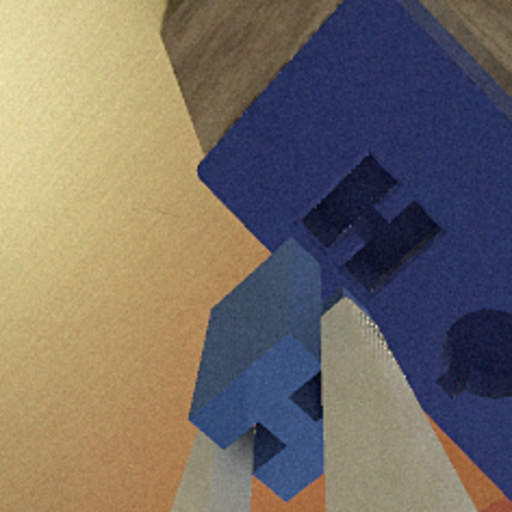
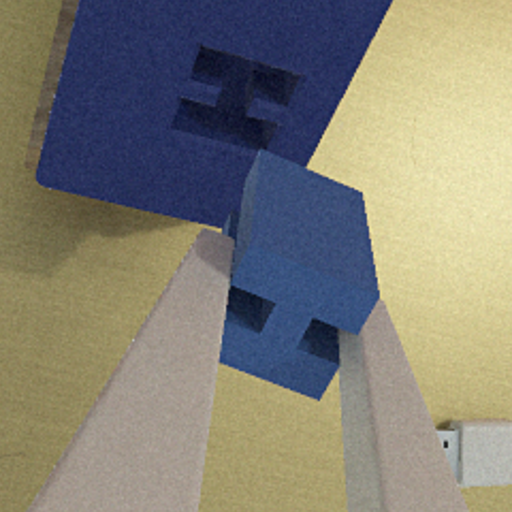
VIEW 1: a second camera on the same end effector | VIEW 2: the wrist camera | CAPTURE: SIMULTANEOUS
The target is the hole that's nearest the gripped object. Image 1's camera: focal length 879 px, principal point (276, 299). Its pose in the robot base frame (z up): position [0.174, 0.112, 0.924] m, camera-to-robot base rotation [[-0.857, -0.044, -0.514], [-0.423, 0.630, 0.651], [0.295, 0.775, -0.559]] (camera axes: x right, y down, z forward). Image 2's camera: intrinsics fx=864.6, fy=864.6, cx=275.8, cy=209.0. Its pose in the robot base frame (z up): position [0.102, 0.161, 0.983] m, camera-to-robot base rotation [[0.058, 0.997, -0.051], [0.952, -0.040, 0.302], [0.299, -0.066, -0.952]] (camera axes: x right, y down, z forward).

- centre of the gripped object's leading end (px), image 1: (290, 310)
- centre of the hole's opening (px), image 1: (368, 226)
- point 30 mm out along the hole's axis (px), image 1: (323, 281)
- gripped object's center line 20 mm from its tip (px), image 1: (288, 369)
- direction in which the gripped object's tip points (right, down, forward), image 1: [0.02, -0.42, 0.91]
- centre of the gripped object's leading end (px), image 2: (288, 216)
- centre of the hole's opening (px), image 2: (234, 105)
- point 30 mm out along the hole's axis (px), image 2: (237, 212)
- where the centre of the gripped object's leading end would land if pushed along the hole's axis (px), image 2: (279, 117)
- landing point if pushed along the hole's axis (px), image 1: (335, 256)

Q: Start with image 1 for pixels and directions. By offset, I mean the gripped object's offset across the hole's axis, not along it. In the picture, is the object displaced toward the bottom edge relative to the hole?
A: Yes

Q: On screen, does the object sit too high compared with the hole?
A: No

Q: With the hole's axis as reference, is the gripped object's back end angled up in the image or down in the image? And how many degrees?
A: 3° down

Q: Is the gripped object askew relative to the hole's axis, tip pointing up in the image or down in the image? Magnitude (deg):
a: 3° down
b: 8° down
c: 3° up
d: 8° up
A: c

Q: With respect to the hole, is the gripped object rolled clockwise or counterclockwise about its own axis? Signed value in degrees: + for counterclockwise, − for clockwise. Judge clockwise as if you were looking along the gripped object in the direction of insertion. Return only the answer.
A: -3

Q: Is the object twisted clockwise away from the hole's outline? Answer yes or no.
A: Yes
